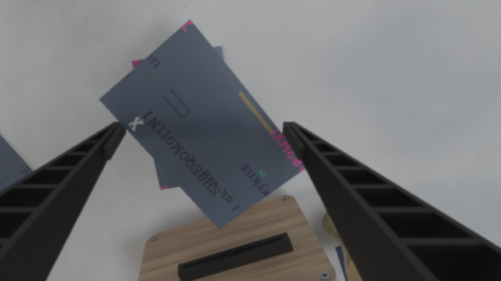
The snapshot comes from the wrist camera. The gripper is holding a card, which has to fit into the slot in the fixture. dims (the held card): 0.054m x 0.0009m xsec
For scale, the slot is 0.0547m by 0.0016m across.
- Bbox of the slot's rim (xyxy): [184, 236, 281, 267]
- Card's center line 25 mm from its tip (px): (230, 161)
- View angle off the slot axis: 53°
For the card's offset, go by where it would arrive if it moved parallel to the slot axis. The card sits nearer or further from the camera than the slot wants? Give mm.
Nearer, 4.5 mm.
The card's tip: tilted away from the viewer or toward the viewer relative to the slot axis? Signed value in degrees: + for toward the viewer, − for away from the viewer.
4
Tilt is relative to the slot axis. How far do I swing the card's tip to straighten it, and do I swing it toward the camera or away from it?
4°, away from the camera
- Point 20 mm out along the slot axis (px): (220, 220)
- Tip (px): (262, 198)
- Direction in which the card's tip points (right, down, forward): [0.64, 0.74, 0.20]
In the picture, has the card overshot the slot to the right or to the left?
It has overshot to the right.
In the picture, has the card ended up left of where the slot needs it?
No
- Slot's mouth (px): (232, 252)
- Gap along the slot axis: 27.2 mm
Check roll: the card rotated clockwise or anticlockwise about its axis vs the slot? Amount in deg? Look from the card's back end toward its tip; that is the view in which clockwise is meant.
2° clockwise
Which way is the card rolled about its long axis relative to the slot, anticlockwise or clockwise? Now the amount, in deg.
2° clockwise
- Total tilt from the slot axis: 22°
